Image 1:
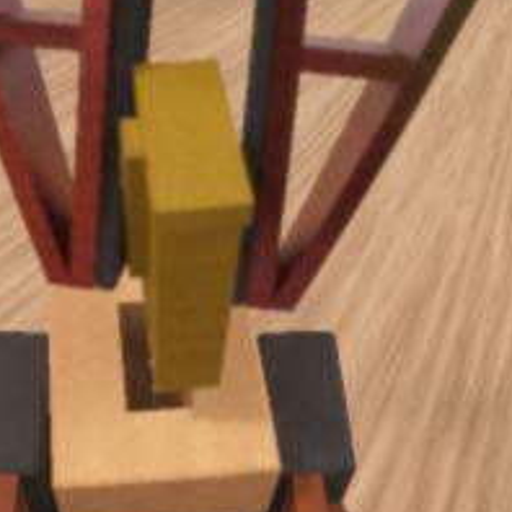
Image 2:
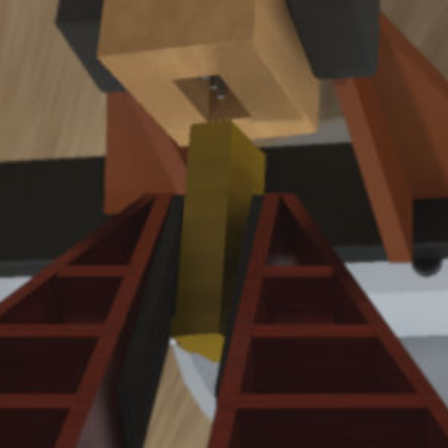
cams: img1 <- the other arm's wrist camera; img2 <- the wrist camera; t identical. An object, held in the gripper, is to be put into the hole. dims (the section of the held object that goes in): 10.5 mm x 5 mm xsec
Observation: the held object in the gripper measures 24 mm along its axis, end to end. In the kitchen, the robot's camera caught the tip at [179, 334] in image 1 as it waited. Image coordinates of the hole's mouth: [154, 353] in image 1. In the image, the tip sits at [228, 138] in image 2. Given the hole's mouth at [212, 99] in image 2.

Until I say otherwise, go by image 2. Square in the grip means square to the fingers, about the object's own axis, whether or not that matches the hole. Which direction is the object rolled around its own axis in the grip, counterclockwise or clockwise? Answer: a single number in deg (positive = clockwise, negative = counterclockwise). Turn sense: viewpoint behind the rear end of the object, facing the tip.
-15

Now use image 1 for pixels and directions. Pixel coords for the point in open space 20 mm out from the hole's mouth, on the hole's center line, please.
[155, 202]

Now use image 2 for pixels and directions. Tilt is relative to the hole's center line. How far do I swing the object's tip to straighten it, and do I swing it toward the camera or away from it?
2°, away from the camera

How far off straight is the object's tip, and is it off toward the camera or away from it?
2°, toward the camera

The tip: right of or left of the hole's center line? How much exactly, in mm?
right, 2.2 mm

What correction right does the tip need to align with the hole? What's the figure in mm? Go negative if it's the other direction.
-2.2

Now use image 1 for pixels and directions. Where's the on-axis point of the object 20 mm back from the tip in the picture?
[186, 175]

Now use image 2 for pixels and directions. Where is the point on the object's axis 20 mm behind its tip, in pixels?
[218, 309]

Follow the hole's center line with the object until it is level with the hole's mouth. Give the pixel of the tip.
[231, 101]

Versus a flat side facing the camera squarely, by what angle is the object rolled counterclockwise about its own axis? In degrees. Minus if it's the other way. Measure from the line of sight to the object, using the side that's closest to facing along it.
23

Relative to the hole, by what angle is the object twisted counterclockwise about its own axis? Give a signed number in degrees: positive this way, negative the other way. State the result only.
1

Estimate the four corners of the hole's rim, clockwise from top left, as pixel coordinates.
[171, 79], [218, 74], [252, 117], [207, 122]

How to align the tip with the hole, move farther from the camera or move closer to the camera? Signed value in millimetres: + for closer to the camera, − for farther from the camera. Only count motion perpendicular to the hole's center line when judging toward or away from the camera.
0.4

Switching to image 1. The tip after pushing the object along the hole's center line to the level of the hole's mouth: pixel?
[177, 363]

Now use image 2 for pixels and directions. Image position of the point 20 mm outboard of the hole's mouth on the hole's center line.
[199, 263]

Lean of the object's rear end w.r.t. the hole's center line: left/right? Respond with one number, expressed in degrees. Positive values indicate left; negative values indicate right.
-1
